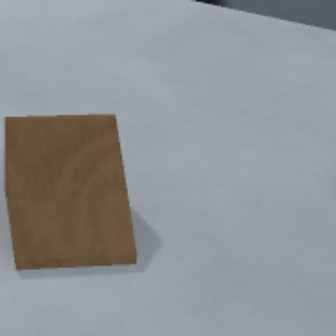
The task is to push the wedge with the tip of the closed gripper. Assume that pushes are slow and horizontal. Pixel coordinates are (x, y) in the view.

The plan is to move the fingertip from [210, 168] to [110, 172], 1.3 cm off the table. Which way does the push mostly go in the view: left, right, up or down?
left

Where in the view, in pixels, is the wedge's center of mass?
[65, 188]

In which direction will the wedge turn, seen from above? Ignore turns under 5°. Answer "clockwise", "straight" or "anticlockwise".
straight
